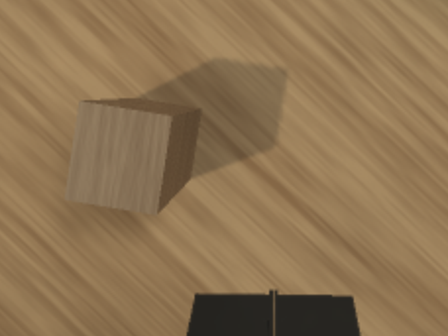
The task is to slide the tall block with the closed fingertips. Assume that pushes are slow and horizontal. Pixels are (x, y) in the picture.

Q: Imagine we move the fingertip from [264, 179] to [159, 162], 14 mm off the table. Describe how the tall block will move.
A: It slides, and turns clockwise by about 25° (seen from above).
